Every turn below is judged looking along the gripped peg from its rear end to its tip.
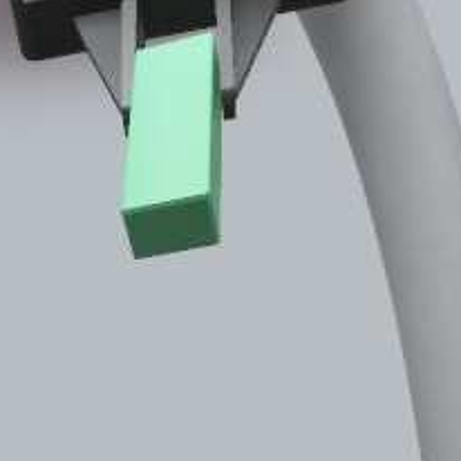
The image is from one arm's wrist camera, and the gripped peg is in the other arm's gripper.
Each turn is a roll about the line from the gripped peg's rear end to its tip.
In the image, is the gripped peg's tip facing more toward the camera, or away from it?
toward
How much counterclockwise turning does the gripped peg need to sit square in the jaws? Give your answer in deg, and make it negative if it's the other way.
5
